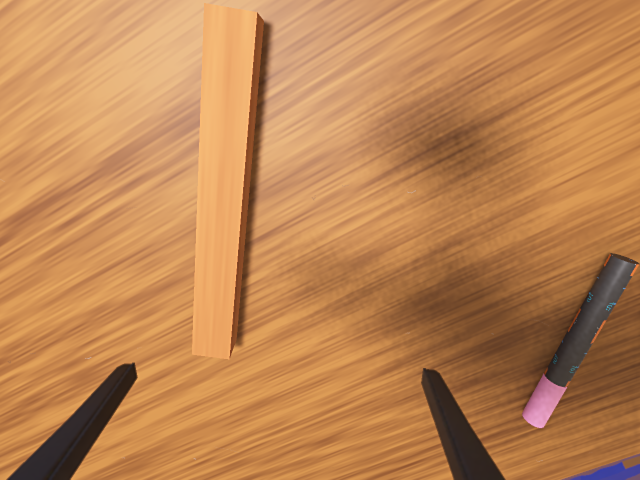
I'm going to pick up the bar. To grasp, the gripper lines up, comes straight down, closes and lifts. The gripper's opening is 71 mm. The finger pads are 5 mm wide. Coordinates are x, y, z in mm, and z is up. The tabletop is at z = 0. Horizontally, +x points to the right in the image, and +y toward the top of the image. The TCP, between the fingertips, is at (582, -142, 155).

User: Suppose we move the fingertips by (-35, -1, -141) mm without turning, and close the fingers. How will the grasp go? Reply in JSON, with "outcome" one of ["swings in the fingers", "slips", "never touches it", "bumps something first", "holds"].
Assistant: {"outcome": "holds"}

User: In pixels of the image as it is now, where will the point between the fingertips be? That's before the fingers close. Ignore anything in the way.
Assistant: (247, 210)

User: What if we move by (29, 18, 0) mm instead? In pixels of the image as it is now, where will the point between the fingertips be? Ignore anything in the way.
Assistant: (399, 311)

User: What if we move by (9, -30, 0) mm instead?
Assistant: (315, 458)

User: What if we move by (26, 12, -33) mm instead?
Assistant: (370, 270)

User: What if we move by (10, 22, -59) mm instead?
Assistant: (320, 216)

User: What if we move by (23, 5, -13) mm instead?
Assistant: (367, 325)

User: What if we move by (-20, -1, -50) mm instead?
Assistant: (241, 281)
